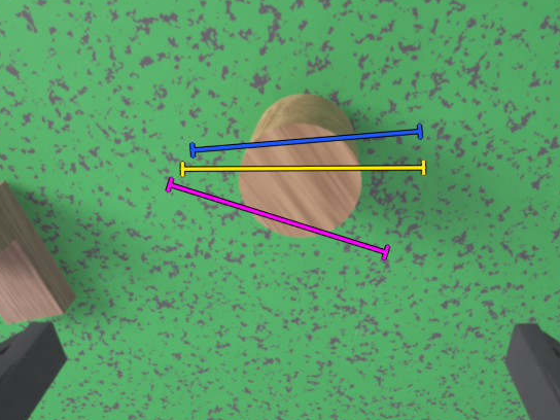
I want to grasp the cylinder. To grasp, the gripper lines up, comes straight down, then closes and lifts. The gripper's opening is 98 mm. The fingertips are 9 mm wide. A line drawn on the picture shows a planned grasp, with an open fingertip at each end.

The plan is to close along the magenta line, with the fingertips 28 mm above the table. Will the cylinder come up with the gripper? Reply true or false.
false
